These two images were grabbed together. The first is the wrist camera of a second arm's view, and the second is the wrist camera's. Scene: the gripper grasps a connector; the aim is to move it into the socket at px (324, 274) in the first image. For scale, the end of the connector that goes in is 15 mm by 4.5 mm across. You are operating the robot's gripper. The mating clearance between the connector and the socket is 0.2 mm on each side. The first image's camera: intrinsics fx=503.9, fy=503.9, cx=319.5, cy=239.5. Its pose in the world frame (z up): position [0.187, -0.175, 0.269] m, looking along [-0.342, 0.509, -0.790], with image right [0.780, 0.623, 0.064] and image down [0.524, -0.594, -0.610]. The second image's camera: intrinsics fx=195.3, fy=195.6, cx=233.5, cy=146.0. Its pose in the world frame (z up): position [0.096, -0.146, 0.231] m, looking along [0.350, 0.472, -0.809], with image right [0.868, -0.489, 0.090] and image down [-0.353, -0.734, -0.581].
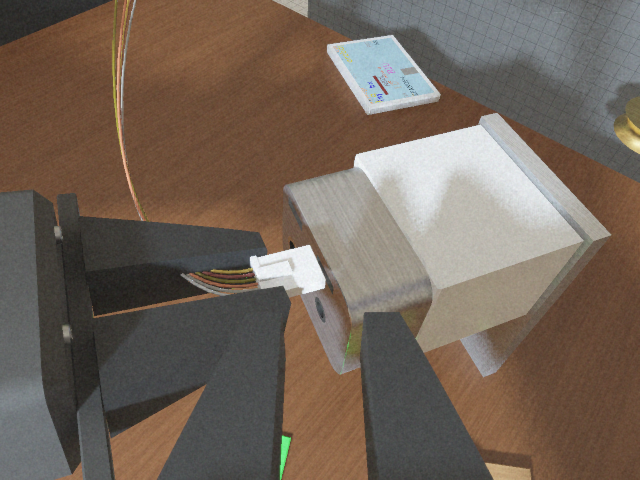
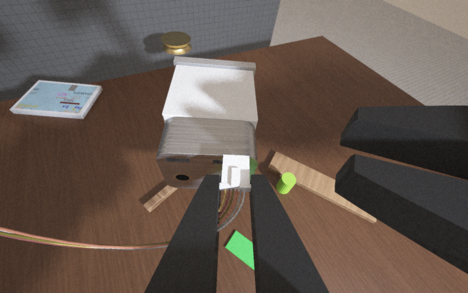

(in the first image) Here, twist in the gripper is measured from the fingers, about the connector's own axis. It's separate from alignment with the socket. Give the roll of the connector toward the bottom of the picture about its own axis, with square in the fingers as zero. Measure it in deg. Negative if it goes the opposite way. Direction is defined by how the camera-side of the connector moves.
2
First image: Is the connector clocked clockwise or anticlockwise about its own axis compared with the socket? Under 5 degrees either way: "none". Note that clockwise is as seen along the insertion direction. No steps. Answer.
none
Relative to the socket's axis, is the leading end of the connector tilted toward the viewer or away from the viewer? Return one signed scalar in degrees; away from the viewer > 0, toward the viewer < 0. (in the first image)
-1
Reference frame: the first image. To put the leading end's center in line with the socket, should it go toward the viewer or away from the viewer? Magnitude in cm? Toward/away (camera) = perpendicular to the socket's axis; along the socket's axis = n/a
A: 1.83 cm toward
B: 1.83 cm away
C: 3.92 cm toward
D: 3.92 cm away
B
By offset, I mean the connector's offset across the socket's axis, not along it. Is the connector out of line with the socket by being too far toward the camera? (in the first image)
Yes
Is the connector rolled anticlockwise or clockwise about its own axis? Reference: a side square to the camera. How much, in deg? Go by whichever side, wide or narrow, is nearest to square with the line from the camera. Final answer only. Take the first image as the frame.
35 degrees anticlockwise
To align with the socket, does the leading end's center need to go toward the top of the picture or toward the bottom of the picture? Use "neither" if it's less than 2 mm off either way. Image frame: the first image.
Down
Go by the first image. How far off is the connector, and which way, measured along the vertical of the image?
3.5 mm toward the top
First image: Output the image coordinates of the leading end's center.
(317, 265)
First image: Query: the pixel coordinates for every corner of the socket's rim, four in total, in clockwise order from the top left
(317, 254), (333, 287), (332, 294), (316, 262)
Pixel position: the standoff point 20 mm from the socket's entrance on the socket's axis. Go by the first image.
(272, 290)
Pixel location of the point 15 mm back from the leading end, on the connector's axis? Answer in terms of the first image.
(273, 277)
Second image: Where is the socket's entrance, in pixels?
(224, 162)
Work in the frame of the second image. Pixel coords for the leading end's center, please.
(236, 156)
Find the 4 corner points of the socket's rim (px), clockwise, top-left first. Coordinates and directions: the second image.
(212, 159), (235, 160), (234, 164), (212, 163)
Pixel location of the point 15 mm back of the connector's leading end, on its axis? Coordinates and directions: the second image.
(235, 180)
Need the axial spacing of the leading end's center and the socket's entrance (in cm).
0.66
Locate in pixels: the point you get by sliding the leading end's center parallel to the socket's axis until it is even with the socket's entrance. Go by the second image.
(236, 147)
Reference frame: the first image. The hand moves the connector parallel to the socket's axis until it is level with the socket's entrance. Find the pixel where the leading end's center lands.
(336, 260)
